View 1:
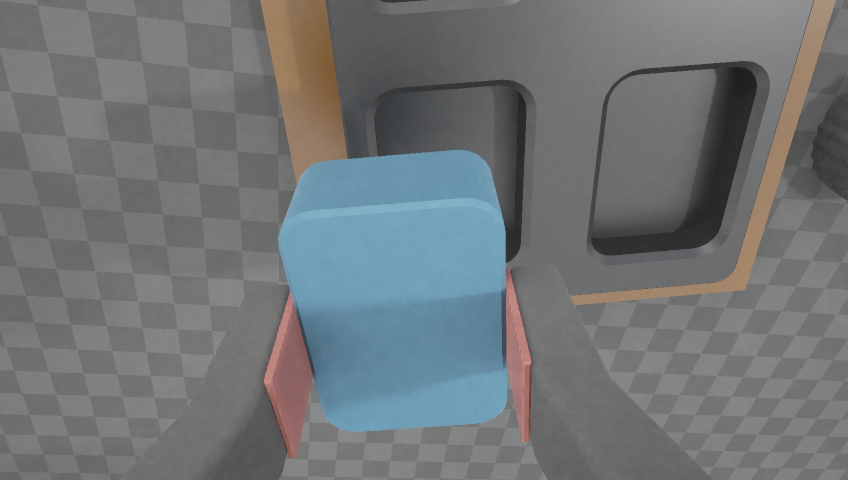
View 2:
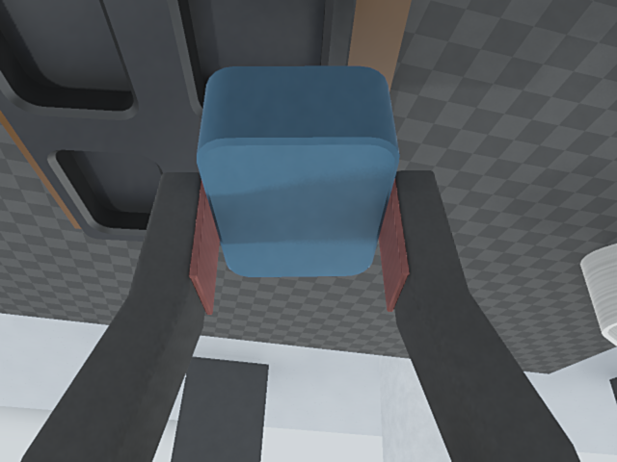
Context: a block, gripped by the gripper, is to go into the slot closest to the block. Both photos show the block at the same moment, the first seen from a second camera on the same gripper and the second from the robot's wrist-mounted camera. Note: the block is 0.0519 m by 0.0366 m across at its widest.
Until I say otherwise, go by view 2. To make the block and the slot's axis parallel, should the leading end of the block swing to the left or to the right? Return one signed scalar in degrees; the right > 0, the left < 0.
+3
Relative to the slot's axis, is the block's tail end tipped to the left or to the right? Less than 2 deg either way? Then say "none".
right
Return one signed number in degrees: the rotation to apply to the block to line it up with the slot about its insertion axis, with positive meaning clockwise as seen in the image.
2
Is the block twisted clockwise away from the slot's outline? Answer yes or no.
No
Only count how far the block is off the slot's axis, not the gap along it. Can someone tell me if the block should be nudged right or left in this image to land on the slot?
It should be nudged left.
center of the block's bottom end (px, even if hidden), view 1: x=405, y=268
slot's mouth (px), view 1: x=453, y=191
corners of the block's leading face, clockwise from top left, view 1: x=297, y=165, x=485, y=149, x=491, y=351, x=341, y=362
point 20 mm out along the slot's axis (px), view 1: x=464, y=232
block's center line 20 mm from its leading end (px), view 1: x=403, y=333
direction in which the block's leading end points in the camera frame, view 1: [-0.01, -0.54, 0.84]
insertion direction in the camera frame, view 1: [-0.07, -0.54, 0.84]
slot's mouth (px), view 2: x=253, y=54
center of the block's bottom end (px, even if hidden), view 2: x=298, y=153
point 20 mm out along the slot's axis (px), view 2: x=245, y=105
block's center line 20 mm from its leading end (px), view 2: x=299, y=224
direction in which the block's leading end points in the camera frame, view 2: [-0.02, -0.85, 0.53]
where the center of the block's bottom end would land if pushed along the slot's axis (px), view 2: x=304, y=61
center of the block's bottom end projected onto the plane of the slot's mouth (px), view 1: x=399, y=191
